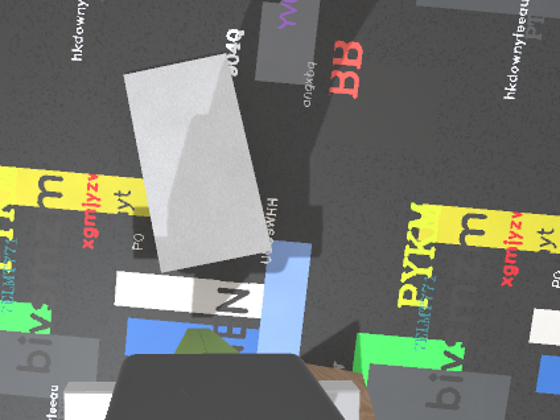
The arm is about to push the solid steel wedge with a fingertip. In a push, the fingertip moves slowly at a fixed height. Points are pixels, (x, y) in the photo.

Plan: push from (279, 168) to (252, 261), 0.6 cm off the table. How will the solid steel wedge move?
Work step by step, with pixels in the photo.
In the photo, it goes mostly down.
The center of mass is at (199, 184).
The push's line passes right of the center of mass.
Pushing down, right of the center of mass, turns it clockwise.
Answer: It slides, and turns clockwise by about 15° (seen from above).
